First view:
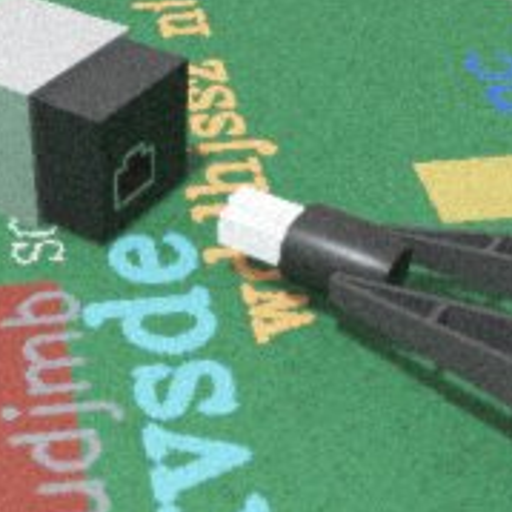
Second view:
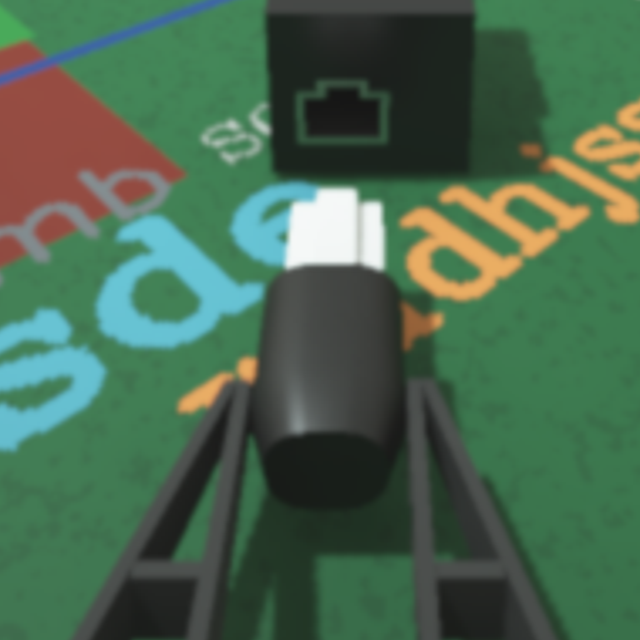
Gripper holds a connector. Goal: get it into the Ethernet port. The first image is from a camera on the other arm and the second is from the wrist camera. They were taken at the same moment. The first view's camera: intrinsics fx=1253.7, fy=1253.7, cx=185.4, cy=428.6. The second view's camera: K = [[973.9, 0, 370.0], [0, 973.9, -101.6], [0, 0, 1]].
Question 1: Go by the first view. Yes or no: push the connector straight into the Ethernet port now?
Yes. It's lined up and straight, so guide it straight in.
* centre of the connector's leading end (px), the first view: (233, 215)
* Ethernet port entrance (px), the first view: (134, 177)
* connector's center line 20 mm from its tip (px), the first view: (319, 247)
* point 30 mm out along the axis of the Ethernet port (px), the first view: (255, 223)
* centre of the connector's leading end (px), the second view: (337, 222)
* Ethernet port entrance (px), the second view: (342, 118)
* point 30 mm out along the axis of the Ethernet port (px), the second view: (336, 249)
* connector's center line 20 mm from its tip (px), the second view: (332, 338)
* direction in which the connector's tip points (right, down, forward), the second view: [0.00, -0.36, 0.93]
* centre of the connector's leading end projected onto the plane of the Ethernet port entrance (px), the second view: (342, 118)
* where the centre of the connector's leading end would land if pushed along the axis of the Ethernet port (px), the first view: (134, 177)
